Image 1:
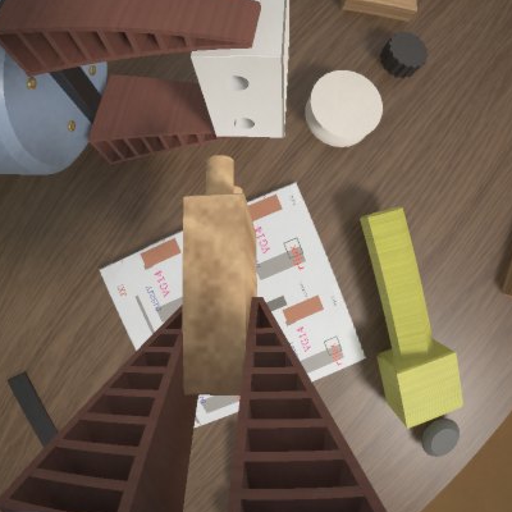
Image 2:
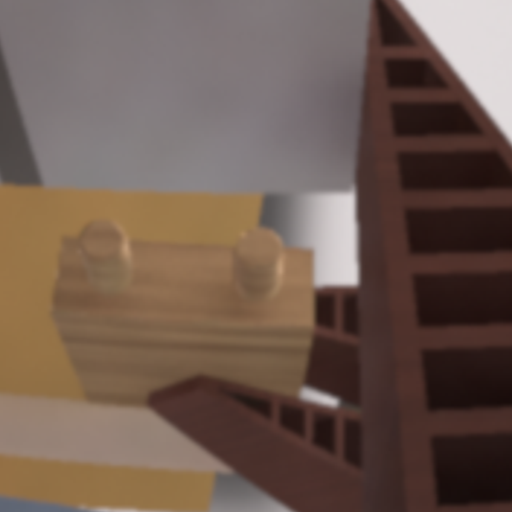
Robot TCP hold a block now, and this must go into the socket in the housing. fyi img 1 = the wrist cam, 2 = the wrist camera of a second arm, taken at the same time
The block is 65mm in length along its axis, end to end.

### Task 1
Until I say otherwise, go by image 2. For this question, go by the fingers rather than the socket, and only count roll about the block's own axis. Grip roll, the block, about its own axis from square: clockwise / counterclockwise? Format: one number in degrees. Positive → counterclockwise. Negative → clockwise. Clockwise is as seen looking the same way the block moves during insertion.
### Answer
0
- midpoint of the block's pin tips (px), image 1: [226, 175]
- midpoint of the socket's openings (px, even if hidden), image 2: [159, 122]
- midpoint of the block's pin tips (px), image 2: [179, 243]
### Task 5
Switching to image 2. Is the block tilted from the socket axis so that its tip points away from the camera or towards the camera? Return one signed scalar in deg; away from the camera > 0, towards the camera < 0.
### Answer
-5
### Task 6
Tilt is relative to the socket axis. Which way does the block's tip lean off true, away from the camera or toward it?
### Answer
Toward
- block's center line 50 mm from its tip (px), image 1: [226, 332]
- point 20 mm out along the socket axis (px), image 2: [172, 205]
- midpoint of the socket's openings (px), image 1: [240, 104]
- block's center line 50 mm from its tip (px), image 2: [191, 355]
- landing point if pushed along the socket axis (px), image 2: [162, 134]
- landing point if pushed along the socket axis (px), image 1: [234, 103]
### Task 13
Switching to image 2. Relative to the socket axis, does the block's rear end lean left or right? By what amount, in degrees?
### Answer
left, 2°
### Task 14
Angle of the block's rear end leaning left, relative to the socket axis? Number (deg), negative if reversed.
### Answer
2
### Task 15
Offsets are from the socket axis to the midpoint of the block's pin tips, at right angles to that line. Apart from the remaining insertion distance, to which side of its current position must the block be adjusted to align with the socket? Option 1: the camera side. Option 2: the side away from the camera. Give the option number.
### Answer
2
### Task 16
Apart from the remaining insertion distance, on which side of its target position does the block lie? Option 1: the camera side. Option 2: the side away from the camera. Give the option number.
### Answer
1
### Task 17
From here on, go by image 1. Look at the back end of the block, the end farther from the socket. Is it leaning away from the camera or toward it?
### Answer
Away
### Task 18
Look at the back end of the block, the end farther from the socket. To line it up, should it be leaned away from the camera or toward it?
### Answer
Toward it
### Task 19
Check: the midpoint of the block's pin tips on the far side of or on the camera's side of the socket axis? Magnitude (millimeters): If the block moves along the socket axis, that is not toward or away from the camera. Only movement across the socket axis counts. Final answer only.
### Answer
camera's side, 0.4 mm
